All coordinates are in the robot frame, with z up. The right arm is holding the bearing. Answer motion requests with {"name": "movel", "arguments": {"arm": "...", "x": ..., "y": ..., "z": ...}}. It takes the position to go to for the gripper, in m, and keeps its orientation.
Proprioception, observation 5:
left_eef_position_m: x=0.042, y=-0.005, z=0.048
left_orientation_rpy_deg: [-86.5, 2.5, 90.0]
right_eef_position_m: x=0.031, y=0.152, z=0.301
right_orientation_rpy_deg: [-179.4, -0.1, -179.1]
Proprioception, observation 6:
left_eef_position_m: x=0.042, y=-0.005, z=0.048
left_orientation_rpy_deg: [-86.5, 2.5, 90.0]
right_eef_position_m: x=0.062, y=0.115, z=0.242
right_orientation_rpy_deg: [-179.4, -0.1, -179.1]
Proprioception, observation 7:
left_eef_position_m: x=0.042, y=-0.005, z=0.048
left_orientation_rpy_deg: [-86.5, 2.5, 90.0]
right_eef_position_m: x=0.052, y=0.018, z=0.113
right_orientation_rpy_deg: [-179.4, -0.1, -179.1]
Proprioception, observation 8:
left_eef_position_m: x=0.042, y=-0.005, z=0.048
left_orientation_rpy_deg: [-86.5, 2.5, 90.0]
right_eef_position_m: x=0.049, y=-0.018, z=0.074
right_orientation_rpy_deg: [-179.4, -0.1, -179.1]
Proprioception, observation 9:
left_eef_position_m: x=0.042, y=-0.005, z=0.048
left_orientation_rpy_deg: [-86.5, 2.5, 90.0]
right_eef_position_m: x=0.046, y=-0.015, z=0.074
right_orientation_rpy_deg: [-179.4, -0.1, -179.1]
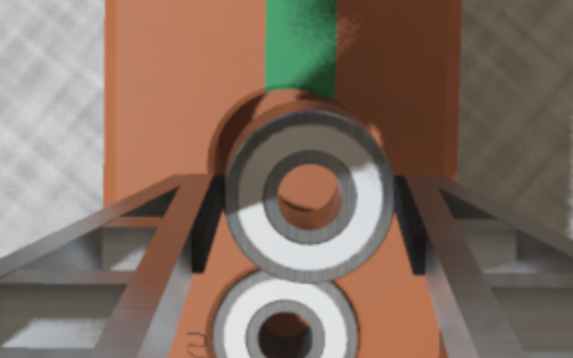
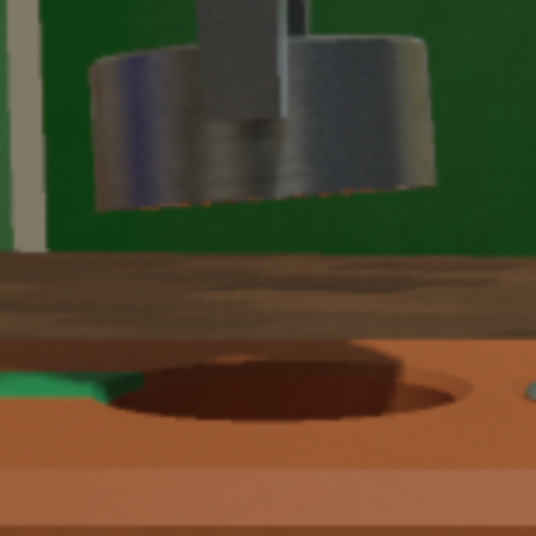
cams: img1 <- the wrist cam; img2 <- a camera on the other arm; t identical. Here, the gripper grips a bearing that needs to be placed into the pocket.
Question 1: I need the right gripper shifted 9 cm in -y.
{"name": "movel", "arguments": {"arm": "right", "x": 0.046, "y": -0.105, "z": 0.074}}
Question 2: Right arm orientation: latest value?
[-179.4, -0.1, -179.1]
